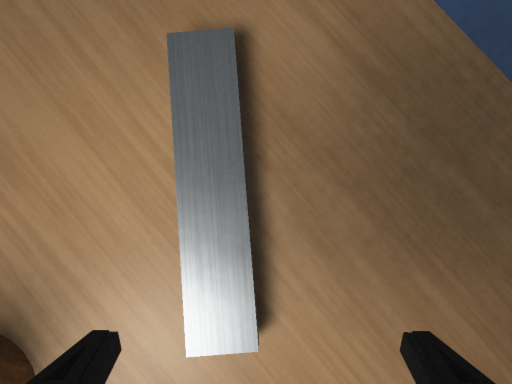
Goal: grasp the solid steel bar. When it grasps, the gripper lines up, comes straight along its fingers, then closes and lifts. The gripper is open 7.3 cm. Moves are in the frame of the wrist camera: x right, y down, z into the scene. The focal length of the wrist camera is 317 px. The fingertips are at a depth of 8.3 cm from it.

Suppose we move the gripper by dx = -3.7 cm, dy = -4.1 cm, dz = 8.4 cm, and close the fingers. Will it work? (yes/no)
yes

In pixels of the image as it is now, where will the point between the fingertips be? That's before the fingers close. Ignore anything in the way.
[187, 187]
